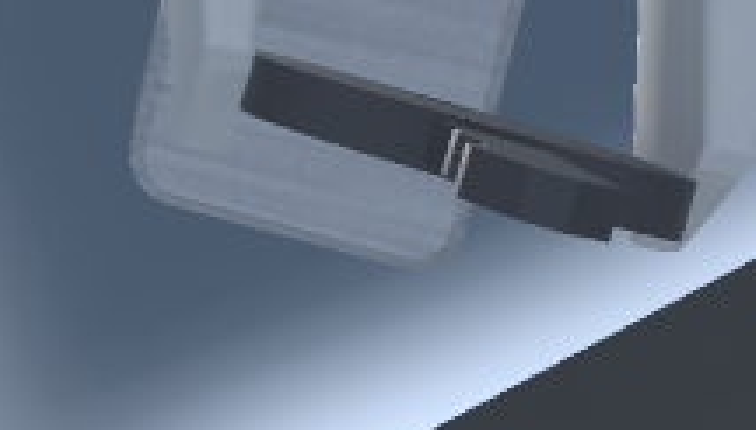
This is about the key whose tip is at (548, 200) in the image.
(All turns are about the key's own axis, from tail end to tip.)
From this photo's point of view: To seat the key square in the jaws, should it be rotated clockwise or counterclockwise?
counterclockwise
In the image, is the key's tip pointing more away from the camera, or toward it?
toward
